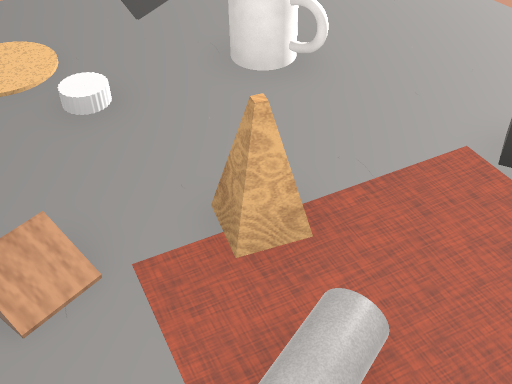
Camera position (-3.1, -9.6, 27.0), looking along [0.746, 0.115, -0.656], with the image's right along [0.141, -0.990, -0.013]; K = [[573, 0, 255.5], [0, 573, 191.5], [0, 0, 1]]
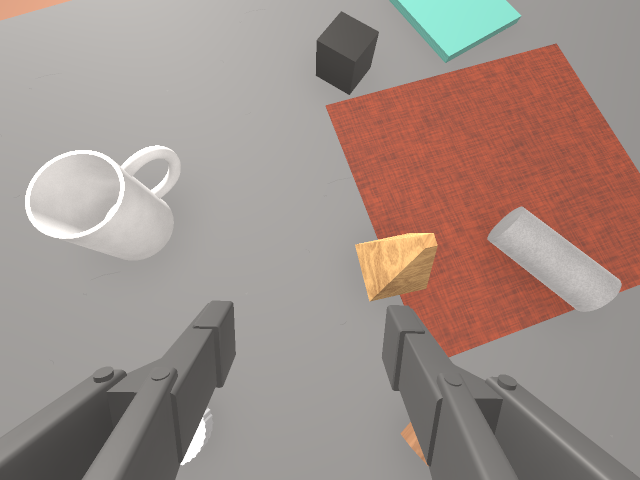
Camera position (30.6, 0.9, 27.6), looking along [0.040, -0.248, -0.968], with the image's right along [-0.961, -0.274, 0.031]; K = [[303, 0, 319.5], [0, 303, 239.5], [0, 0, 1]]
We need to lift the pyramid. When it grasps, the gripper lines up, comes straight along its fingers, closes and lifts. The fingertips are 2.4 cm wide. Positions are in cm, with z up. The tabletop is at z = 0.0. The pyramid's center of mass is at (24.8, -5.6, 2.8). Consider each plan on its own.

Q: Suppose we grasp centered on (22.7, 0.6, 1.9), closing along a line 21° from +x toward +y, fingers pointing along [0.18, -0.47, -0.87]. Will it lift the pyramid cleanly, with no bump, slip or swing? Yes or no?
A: No

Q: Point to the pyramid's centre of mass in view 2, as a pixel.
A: (398, 260)

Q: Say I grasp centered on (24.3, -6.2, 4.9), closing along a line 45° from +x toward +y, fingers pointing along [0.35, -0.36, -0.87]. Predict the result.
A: It's held firmly, and lifts cleanly.

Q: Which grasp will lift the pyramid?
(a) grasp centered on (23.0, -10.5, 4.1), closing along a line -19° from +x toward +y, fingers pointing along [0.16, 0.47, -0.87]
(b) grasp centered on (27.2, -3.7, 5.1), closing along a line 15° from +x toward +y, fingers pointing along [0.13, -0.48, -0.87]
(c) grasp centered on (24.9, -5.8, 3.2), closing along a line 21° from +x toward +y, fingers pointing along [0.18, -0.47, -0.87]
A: (c)

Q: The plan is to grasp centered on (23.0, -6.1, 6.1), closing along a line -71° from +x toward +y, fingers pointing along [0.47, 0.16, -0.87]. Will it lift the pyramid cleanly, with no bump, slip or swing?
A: No.

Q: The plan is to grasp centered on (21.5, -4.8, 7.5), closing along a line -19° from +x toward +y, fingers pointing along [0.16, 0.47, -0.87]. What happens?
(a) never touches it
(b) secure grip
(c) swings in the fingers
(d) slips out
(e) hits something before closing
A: e

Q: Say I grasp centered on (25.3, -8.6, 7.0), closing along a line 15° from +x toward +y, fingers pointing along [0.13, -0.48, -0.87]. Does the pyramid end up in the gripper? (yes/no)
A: no

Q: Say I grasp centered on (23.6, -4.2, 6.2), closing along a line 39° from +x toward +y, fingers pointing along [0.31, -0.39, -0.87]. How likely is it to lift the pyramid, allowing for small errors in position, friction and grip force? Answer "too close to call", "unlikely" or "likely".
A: too close to call
